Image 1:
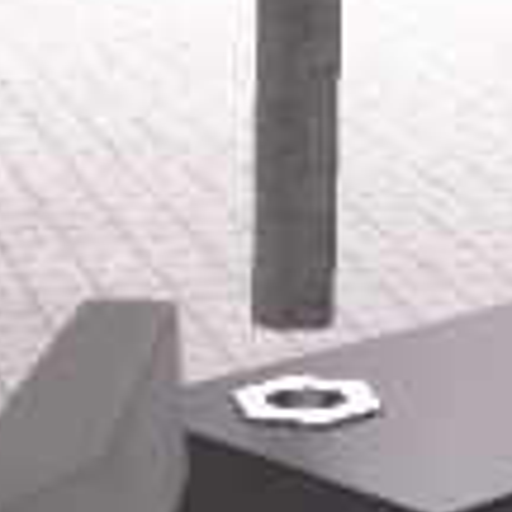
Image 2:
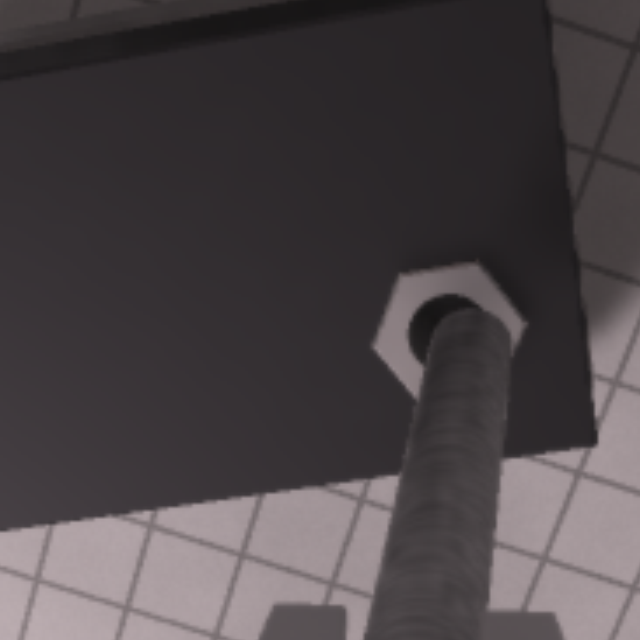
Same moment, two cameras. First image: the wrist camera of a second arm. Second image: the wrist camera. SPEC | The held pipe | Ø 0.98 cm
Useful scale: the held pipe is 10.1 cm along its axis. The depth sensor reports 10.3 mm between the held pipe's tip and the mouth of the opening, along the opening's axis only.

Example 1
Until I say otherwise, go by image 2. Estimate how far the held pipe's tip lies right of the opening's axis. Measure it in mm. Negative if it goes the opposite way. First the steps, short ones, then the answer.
Tip at (471, 348), opening at (449, 335)
Gap along the axis ≈ 10.3 mm
Pushed straight in, it lands at (471, 325)
Its miss has a component of 21.6 px right
Scale that way ≈ 8.15 px/mm
Offset = 21.6 / 8.15 = 2.7 mm
Answer: 2.7

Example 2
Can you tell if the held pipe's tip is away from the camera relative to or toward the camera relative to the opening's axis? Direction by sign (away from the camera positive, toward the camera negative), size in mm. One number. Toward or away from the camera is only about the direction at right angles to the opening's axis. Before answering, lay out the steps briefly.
Image 2: tip at (471, 348), opening at (449, 335)
Image 1: tip at (292, 322), opening at (306, 398)
Let g be the gap along the axis, d the offset away from image 2's camera, and s the offset to the right in image 2
s ≈ 2.7 mm
In image 2 it looks 1.5 mm out along the axis: 0.27 g + 0.96 d - 0.02 s = 1.5
In image 1 it looks 9.1 mm out along the axis: 0.95 g + 0.25 d - 0.17 s = 9.1
Solving: g = 10.4 mm, d = -1.3 mm
Answer: -1.3

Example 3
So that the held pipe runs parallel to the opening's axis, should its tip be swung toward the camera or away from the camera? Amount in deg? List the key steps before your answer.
Tip at (471, 348)
50 mm back along its center line: (444, 514)
If it were straight, that would be at (473, 499)
The difference has a component of 15.4 px away from the camera
At about 10.04 px/mm, that's 15.4 / 10.04 = 1.5 mm
Its rear end leans asin(1.5 / 50) = 2° that way, so its tip points toward the camera
Answer: Away, 2°
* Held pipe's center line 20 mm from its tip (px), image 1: (296, 156)
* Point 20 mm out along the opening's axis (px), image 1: (305, 238)
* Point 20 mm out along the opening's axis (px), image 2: (447, 383)
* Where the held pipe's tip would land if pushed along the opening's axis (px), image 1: (293, 404)

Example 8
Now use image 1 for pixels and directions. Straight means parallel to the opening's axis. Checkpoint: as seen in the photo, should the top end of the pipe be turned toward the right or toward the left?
left

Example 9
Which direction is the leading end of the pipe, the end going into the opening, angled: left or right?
left

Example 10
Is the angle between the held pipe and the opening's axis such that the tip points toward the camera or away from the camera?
Toward

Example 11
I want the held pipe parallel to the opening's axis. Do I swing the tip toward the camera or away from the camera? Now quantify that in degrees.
Away, 3°
